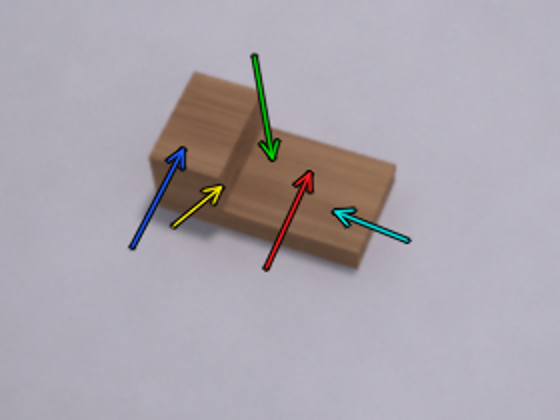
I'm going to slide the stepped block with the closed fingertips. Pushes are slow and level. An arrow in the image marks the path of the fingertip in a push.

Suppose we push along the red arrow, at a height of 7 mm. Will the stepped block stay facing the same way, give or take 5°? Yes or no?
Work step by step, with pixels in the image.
The push goes from [266, 268] to [309, 173].
In the image, it goes mostly up.
The center of mass is at [251, 169]. Projected to the push's height, it's at [252, 177].
The push's line passes right of the center of mass.
Pushing up, right of the center of mass, turns it counterclockwise.
Answer: No
